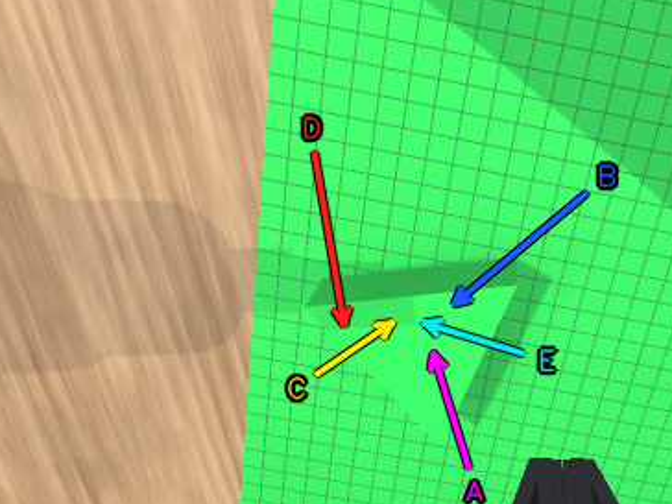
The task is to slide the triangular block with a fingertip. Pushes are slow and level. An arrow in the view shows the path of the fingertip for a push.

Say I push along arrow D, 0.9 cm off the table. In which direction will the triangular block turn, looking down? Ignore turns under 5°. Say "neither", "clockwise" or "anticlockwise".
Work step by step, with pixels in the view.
The push goes from [314, 153] to [344, 324].
In the view, it goes mostly down.
The center of mass is at [424, 332].
The push's line passes left of the center of mass.
Pushing down, left of the center of mass, turns it counterclockwise.
Answer: anticlockwise
